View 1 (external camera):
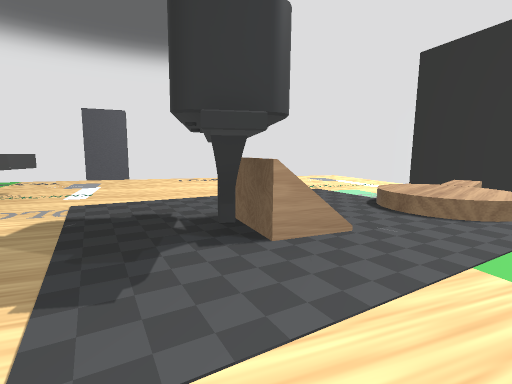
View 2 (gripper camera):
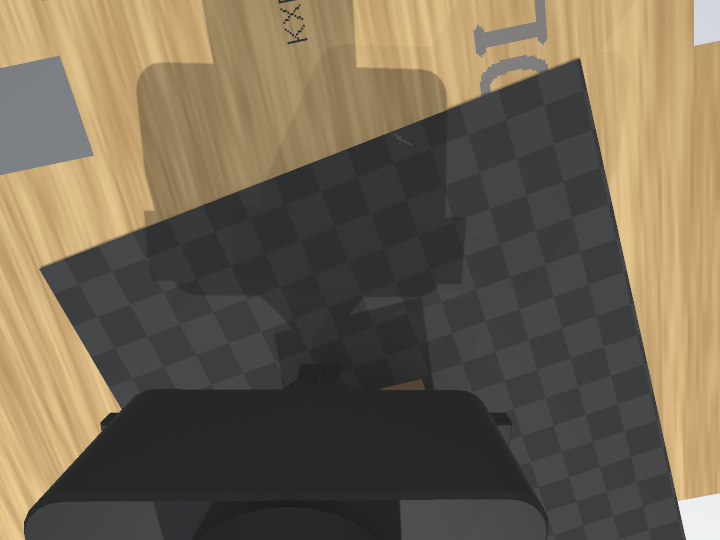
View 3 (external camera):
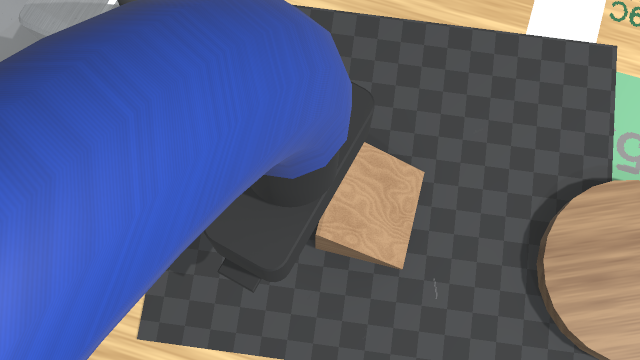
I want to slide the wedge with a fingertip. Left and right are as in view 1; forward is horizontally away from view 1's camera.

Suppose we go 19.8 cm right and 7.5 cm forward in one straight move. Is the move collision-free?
No
